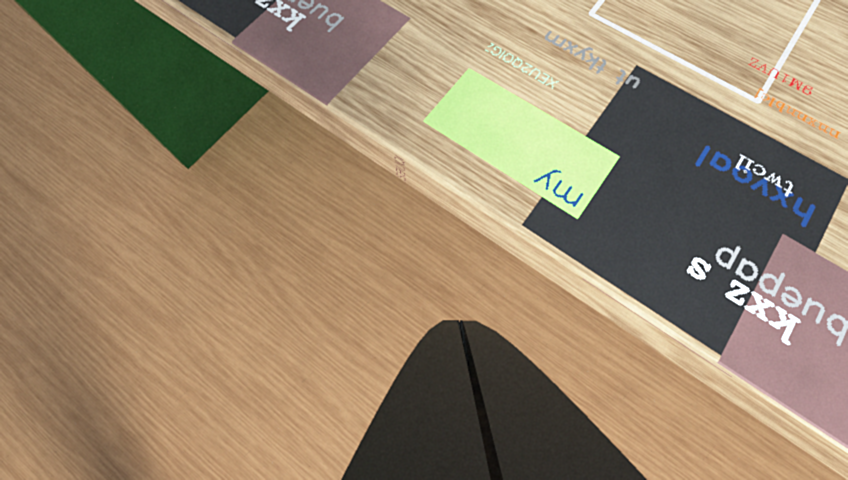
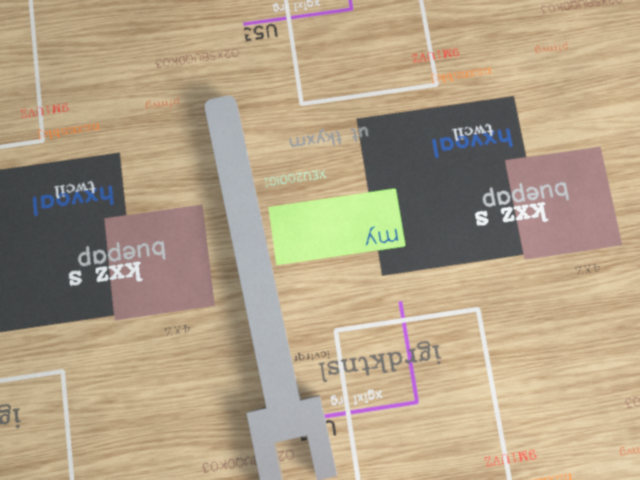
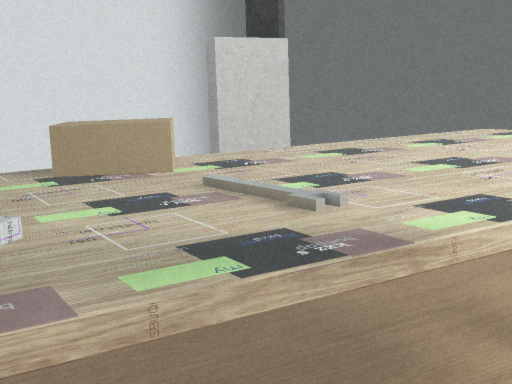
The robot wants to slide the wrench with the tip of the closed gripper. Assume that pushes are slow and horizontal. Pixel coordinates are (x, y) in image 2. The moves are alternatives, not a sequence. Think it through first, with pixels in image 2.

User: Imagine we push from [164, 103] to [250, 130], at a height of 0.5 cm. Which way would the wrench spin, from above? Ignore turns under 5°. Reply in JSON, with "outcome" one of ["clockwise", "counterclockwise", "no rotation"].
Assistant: Center of mass: [262, 300]
Looking along the push, its line passes 11.5 cm left of the center of mass.
Pushing on the left turns it clockwise.
Answer: {"outcome": "clockwise"}

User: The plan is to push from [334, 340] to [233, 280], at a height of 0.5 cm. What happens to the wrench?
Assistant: Center of mass: [262, 300]
Looking along the push, its line passes 0.2 cm right of the center of mass.
That leaves almost no lever to turn it.
Answer: It slides along with almost no turn.
